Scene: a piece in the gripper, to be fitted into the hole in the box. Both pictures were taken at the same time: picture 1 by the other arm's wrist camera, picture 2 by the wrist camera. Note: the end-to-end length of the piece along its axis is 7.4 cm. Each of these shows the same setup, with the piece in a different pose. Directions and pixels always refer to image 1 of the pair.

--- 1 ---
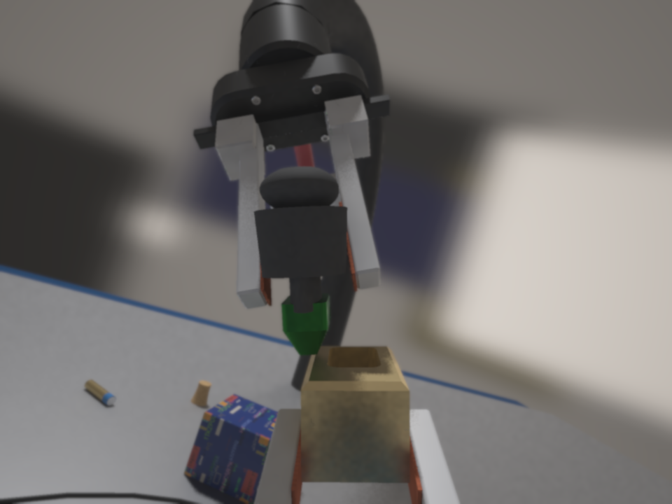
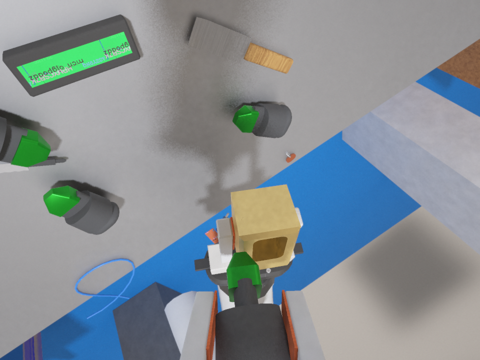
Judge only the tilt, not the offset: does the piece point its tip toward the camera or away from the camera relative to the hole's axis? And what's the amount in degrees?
away, 0.9 degrees
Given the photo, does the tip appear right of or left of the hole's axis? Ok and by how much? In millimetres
left, 18.3 mm
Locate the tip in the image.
(309, 351)
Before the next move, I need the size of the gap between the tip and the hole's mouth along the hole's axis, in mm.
1.7 mm

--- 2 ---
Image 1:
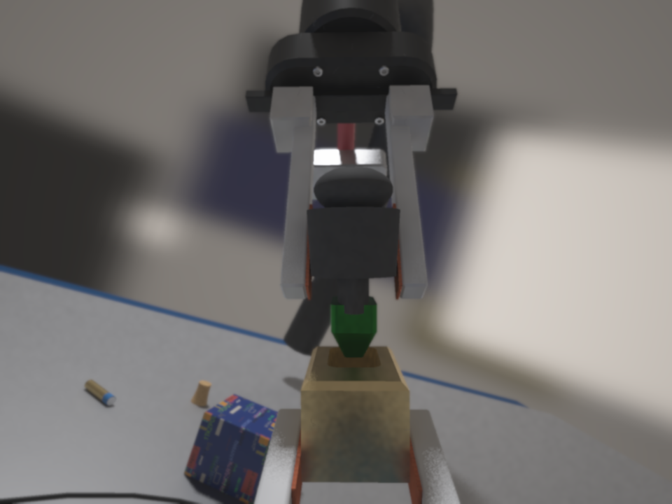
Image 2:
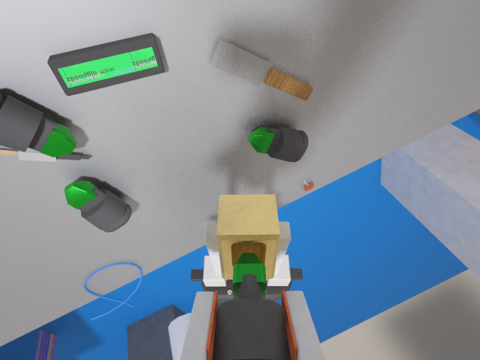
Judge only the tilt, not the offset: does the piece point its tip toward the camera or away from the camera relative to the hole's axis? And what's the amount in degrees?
0.0 degrees
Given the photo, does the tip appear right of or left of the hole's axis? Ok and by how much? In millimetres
0.0 mm
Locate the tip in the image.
(353, 353)
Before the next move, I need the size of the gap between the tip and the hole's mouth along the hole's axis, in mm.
1.1 mm
